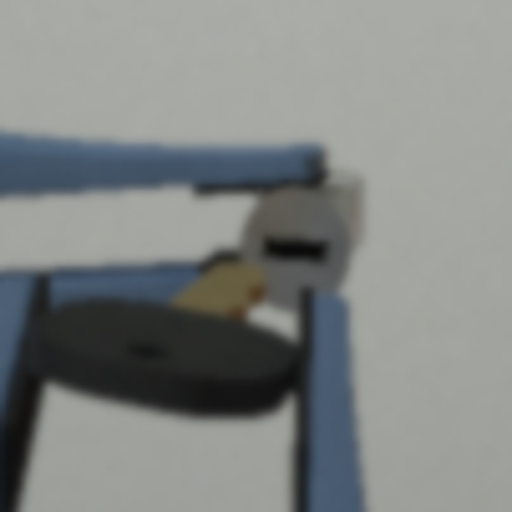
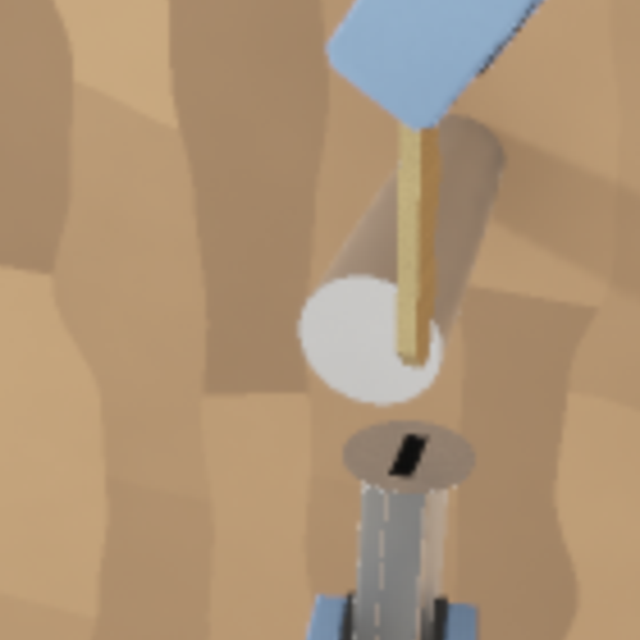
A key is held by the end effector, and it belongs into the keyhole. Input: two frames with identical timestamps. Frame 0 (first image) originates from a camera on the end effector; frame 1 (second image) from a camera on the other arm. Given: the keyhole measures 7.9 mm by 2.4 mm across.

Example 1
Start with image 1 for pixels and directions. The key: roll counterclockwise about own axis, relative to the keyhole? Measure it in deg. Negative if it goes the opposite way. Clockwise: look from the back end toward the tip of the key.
-5

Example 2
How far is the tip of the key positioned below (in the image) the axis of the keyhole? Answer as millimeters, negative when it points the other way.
+0.6

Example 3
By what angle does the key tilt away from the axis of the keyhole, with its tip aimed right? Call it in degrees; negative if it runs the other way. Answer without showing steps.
+6

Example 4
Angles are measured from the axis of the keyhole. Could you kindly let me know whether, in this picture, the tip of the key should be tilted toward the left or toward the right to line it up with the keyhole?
The tip should be tilted toward the left.

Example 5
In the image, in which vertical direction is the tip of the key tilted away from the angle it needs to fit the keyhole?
Down

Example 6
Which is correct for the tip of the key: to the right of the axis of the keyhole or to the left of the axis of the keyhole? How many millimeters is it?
left, 3.7 mm
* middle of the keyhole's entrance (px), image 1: [295, 249]
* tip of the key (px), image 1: [254, 276]
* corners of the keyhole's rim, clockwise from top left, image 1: [263, 236], [328, 240], [327, 263], [261, 258]
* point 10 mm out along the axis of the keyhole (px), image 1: [289, 266]
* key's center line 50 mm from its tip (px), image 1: [132, 384]
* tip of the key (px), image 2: [416, 360]
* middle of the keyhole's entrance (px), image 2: [409, 455]
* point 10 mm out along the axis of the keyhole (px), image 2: [415, 362]
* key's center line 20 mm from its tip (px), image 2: [421, 169]
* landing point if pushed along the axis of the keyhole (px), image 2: [409, 476]
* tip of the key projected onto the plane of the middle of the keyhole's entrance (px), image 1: [264, 255]

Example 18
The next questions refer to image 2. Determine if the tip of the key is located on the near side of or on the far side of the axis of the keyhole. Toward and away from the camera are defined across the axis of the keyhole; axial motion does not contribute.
near side

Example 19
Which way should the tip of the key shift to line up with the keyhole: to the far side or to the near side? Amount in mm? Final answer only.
far side, 3.8 mm

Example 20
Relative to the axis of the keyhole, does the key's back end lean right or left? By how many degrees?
left, 2 degrees
